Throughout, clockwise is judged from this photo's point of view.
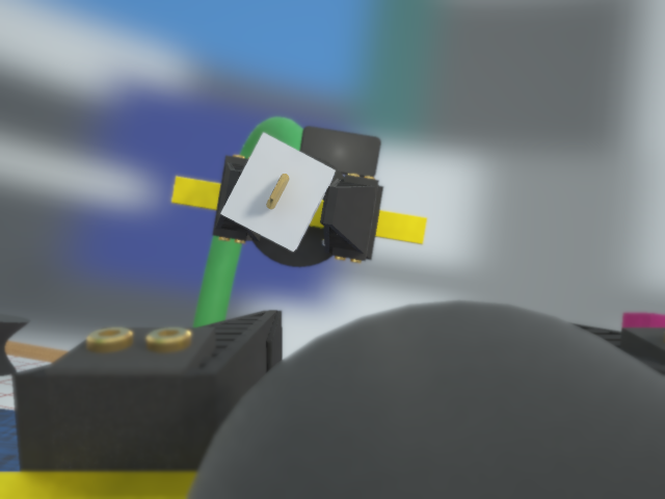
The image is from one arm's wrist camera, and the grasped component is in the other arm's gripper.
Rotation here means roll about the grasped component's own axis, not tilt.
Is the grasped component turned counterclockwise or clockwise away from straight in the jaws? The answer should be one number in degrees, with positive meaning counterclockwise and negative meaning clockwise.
-18
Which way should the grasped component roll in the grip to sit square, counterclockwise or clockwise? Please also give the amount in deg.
18° counterclockwise
